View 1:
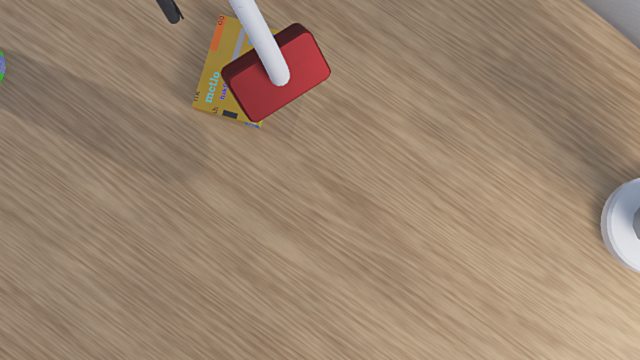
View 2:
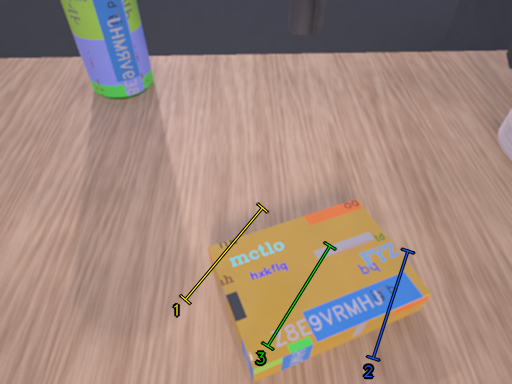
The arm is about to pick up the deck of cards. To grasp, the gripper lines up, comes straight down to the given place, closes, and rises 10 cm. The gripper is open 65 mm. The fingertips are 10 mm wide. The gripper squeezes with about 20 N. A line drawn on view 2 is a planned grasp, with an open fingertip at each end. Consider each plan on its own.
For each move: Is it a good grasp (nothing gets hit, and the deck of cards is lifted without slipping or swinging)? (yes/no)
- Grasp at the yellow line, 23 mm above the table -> no
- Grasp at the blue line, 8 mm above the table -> no
